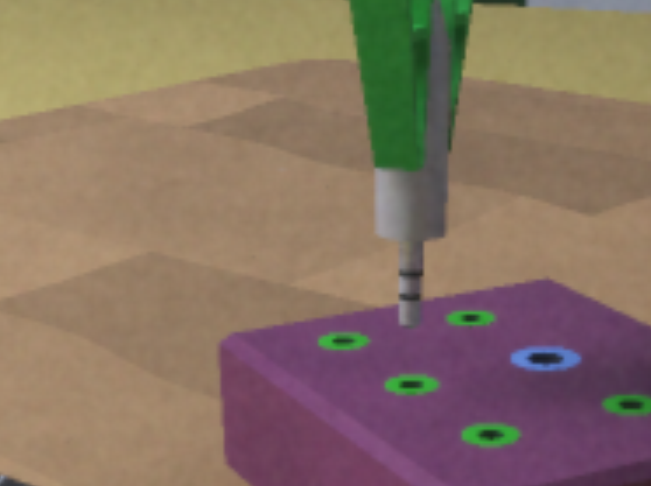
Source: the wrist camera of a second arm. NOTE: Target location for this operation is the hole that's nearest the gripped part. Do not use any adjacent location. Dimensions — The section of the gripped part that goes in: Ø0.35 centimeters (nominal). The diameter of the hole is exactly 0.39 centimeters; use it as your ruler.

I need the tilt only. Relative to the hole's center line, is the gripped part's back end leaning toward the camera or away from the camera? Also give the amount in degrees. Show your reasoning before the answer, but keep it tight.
If it were straight, the gripped part would be seen about 72° from end-on
It's seen about 75° from end-on
Its back end leans 75 - 72 = 3° away from the camera, so its tip points toward the camera
Answer: away, 3°
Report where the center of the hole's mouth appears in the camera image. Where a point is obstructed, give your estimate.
(411, 384)
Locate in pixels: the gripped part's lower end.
(409, 325)
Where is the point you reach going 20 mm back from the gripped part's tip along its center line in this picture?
(412, 192)
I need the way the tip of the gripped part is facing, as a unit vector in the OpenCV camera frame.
[-0.01, 0.94, 0.35]
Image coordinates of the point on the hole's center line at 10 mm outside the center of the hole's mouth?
(410, 322)
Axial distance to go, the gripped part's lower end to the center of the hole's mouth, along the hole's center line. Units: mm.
10.7 mm
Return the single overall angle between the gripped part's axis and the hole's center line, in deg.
3°
